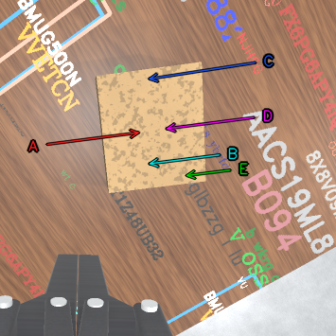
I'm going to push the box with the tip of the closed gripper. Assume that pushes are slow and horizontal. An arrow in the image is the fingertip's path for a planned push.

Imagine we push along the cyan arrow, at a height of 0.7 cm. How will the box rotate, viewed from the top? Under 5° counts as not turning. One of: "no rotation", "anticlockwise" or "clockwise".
clockwise

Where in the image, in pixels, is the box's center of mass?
(150, 129)

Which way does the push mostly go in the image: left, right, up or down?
left

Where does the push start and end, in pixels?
From (219, 155) to (150, 163)
